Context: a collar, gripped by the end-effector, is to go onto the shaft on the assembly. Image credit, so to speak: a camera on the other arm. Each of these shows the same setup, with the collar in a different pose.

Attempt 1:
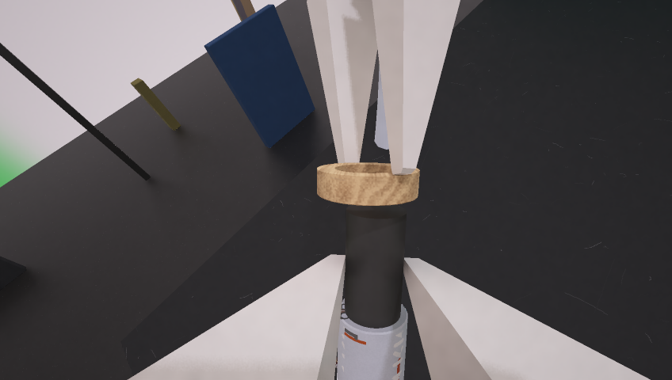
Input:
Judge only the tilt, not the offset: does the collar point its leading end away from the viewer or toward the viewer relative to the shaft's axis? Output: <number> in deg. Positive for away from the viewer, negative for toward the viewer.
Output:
0

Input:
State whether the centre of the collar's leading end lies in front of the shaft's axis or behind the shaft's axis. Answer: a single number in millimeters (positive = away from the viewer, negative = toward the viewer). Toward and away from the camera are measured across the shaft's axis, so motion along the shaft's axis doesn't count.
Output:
-4.4

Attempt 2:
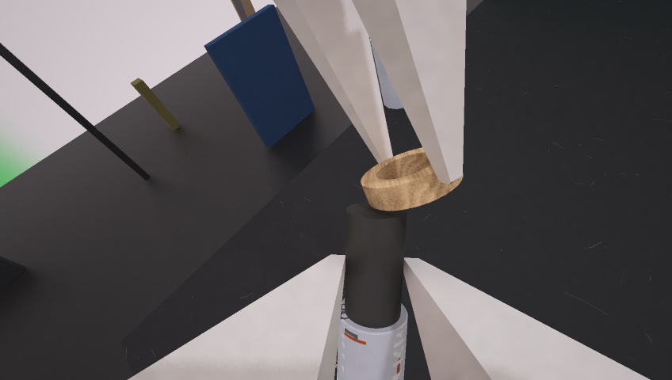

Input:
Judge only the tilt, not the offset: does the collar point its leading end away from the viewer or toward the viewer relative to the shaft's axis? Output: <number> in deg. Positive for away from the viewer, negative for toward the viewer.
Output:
11

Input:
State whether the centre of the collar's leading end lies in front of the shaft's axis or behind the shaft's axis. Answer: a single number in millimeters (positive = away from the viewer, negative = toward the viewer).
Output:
5.9

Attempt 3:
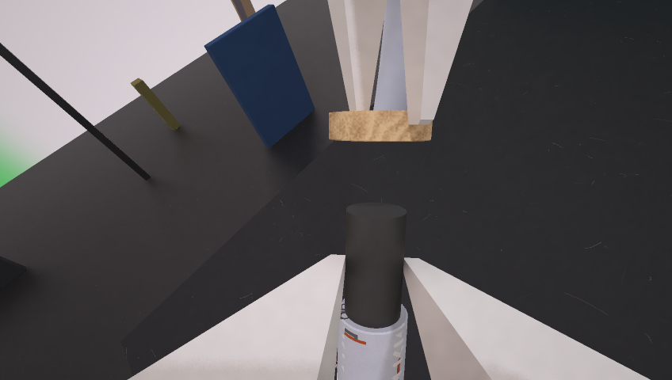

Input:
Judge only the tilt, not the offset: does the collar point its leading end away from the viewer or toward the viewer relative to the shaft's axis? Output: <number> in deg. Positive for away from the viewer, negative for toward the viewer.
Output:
0

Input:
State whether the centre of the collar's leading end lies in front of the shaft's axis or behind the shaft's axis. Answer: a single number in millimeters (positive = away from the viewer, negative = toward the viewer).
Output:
0.0

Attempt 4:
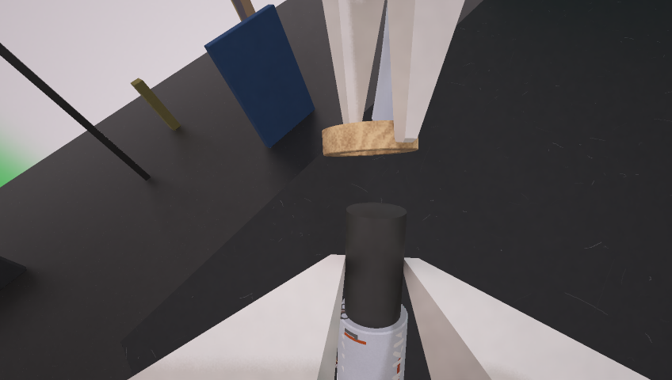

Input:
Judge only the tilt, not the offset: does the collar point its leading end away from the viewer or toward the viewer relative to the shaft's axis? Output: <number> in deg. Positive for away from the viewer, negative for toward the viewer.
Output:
-8

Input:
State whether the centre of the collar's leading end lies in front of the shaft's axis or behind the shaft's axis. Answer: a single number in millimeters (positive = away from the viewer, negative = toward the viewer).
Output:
6.2

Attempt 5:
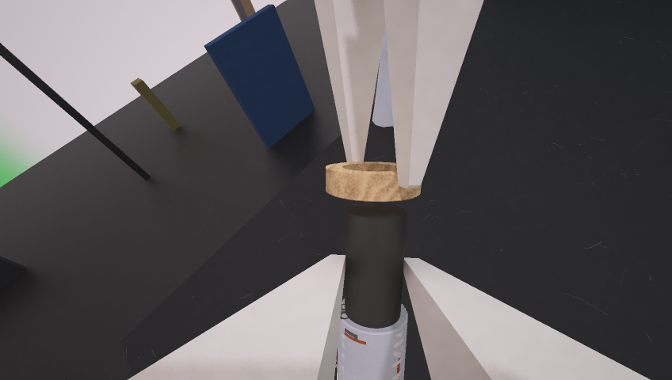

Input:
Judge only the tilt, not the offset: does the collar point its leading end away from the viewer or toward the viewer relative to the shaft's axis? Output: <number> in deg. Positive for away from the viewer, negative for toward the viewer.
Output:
0

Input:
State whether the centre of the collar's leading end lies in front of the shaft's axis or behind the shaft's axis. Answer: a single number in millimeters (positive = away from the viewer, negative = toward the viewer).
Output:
3.3

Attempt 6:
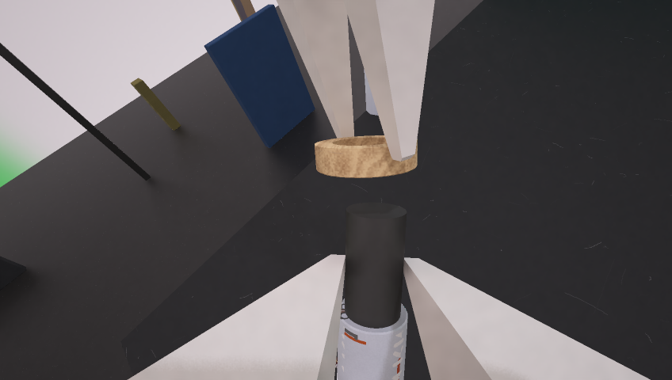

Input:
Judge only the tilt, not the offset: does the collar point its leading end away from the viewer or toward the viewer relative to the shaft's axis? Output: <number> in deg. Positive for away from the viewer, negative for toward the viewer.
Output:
4

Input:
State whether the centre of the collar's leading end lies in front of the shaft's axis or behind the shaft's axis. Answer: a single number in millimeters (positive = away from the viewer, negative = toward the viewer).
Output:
-1.9

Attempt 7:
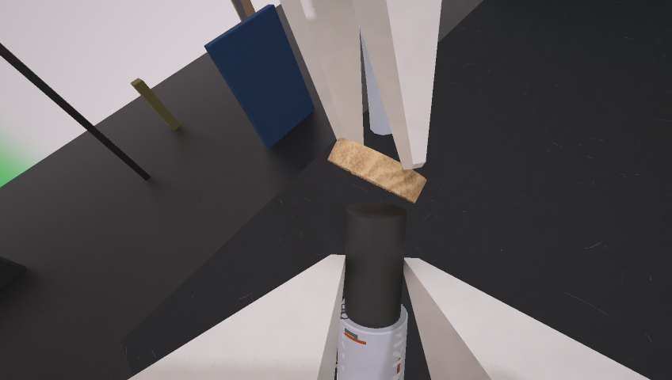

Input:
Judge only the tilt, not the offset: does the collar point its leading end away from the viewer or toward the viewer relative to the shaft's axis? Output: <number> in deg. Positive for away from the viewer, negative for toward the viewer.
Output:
-12

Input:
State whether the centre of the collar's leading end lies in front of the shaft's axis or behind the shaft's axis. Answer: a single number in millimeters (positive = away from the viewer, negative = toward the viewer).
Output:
0.1

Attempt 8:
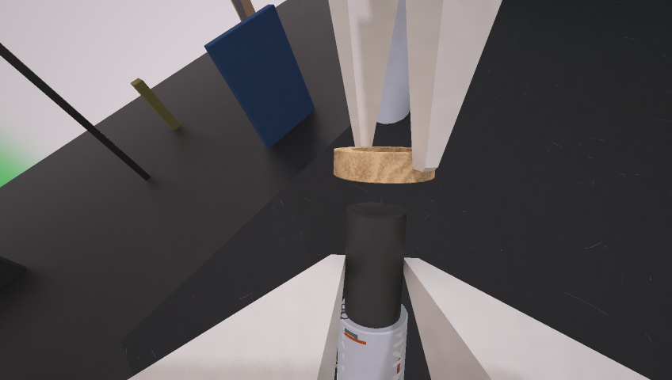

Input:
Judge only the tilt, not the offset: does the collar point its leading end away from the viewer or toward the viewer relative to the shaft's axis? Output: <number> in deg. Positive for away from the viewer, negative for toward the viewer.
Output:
0

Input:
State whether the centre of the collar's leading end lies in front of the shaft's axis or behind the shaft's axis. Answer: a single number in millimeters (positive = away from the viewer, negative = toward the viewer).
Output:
-1.2
